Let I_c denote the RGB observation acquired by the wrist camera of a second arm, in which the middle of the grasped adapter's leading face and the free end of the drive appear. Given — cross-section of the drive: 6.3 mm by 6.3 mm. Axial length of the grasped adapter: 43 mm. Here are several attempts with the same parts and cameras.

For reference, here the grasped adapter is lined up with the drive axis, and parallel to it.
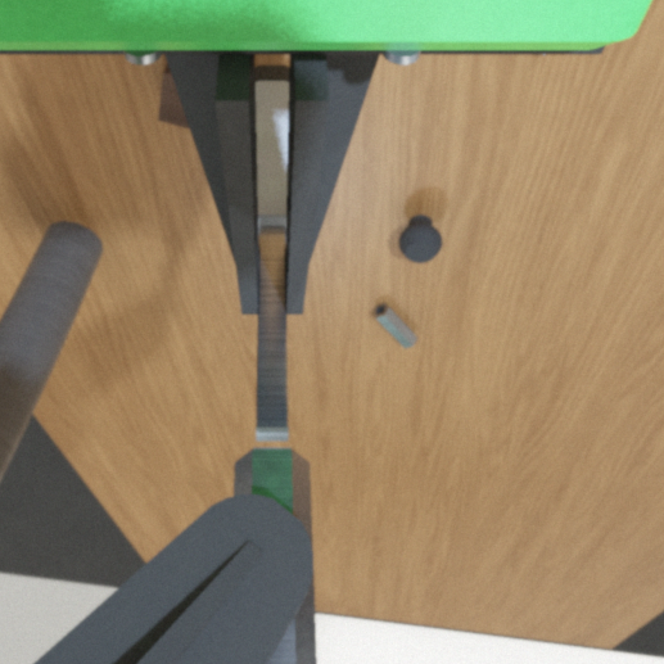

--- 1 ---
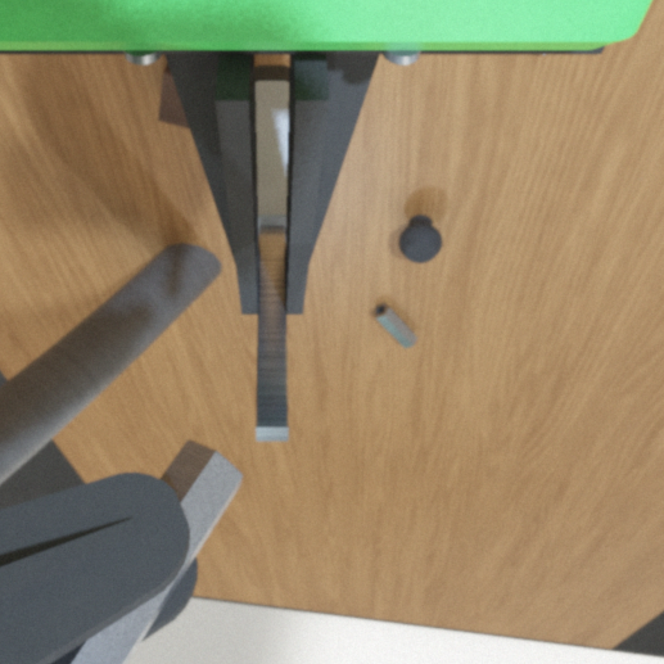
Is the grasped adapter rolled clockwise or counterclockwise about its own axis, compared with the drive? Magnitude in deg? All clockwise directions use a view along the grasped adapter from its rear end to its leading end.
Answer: 22 deg counterclockwise
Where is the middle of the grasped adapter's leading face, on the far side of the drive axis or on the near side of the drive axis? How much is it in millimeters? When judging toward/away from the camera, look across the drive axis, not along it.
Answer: 0.7 mm to the far side
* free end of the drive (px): (272, 434)

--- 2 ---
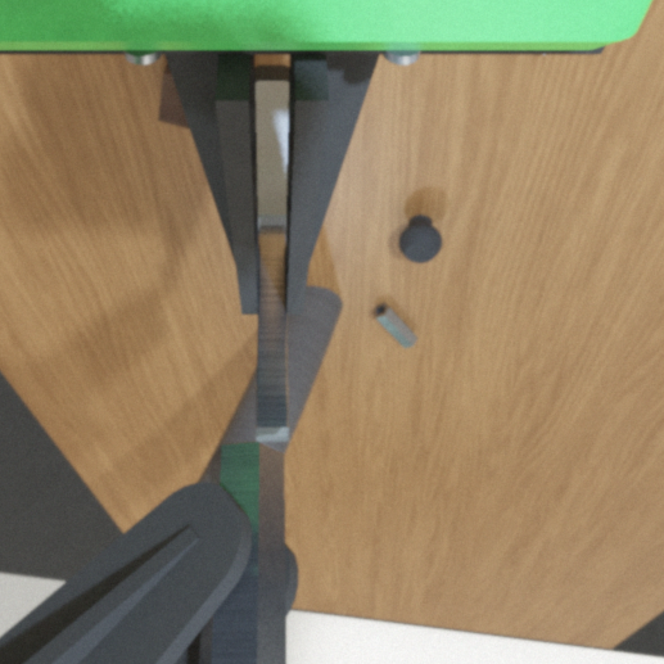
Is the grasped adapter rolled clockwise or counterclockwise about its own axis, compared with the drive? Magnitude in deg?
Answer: 10 deg counterclockwise
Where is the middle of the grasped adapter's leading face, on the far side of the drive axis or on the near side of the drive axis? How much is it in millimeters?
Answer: 0.4 mm to the far side
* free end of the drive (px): (272, 434)

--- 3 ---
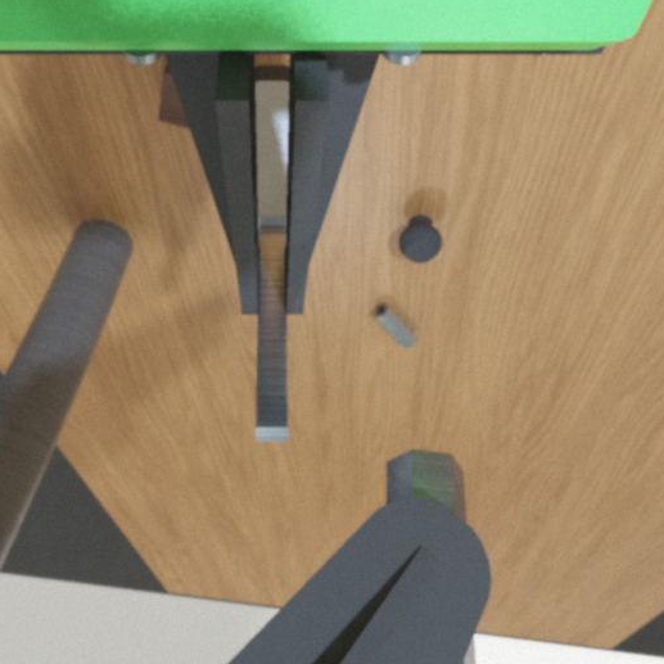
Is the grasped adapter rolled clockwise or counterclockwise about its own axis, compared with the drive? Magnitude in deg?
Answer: 2 deg clockwise
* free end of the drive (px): (272, 434)

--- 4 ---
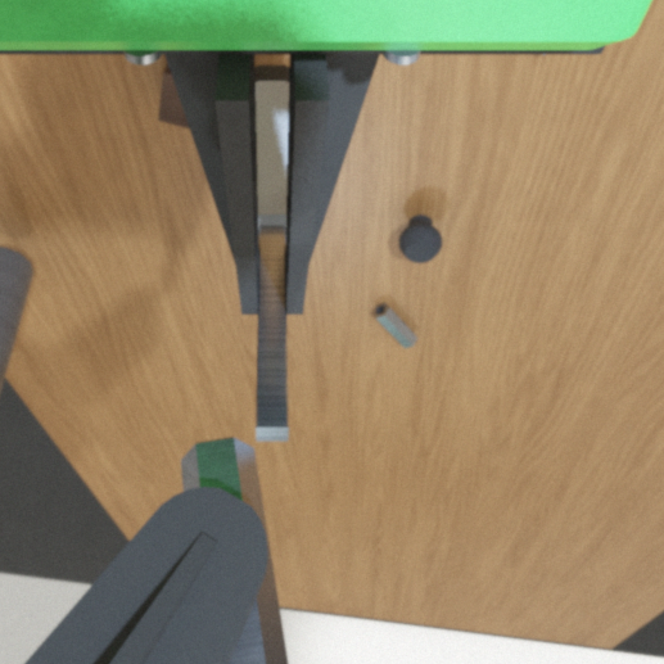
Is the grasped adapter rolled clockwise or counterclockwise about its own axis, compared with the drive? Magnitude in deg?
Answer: 1 deg counterclockwise
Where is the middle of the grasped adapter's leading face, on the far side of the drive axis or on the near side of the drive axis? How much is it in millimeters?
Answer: 1.2 mm to the far side
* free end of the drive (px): (272, 434)

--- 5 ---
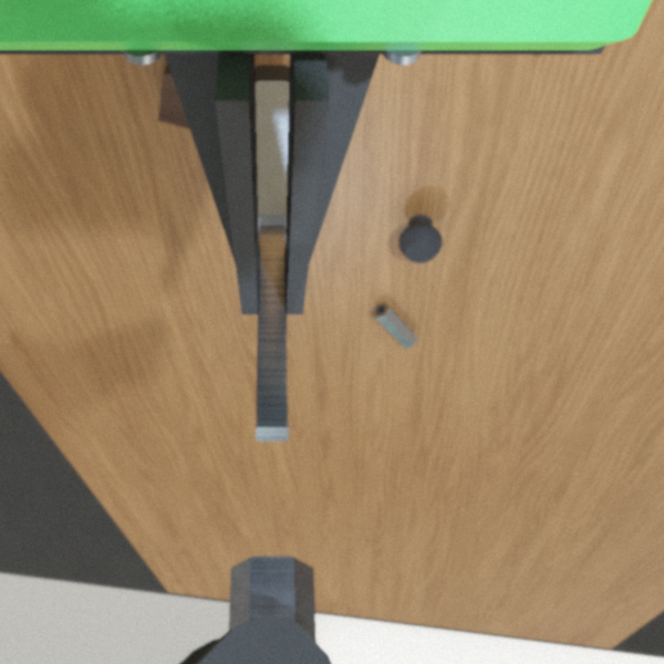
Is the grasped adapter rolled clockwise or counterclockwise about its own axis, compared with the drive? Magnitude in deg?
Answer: 0 deg
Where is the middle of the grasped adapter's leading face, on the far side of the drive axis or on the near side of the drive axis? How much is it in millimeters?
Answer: 0.1 mm to the near side
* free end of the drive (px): (272, 434)

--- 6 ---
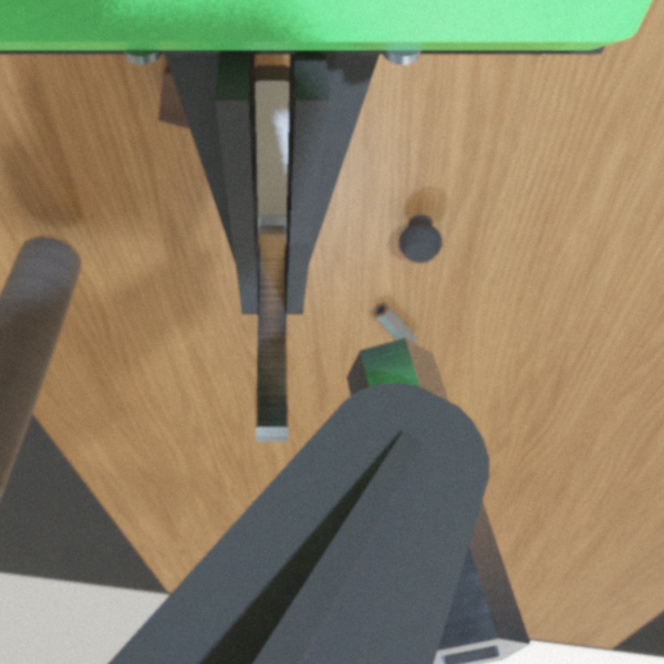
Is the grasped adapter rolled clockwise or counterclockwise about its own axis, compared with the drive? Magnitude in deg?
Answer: 17 deg counterclockwise
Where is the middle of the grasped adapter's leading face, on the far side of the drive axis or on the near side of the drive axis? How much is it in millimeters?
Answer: 26.7 mm to the near side
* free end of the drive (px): (272, 434)

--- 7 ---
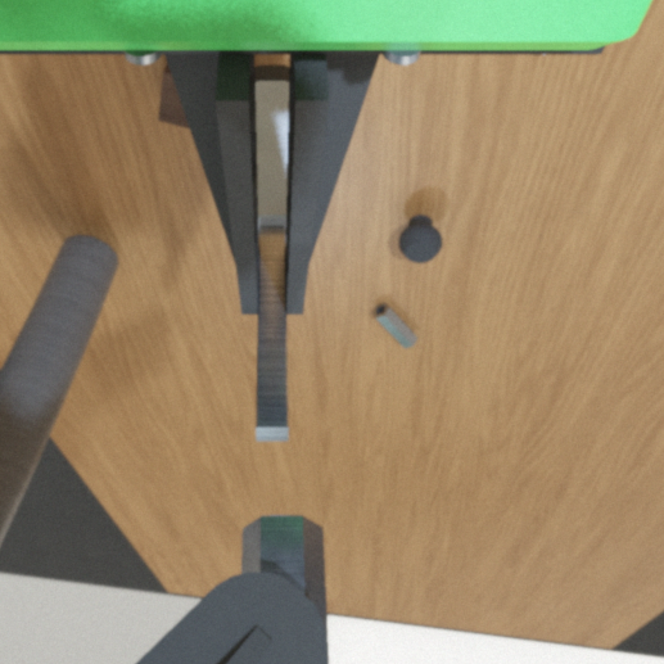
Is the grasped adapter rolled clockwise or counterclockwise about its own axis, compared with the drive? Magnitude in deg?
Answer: 2 deg counterclockwise
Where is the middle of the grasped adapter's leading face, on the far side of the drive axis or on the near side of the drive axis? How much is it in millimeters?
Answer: 1.2 mm to the near side
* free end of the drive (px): (272, 434)
